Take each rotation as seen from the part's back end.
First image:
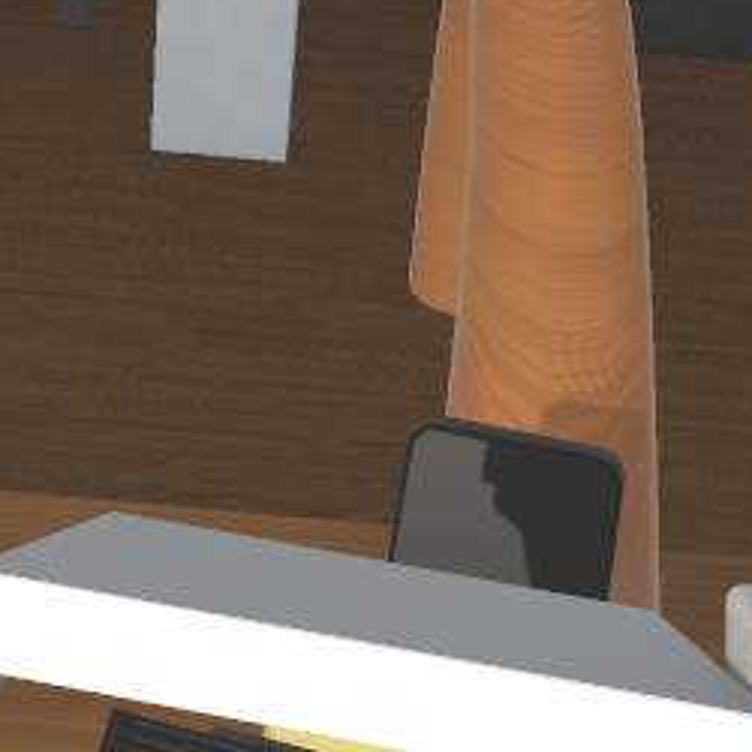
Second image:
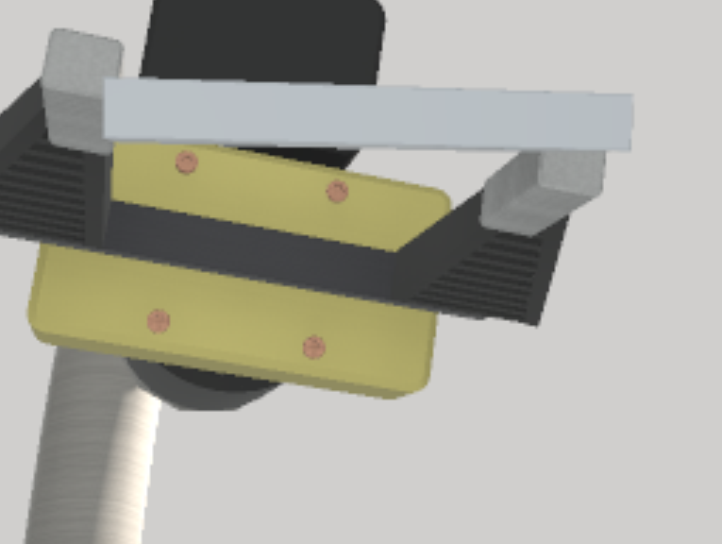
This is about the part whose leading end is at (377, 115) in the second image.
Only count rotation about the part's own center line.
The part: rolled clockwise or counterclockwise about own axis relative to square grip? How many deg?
clockwise, 10°
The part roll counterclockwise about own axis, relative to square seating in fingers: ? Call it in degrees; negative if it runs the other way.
-10
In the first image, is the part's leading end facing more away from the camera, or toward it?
away
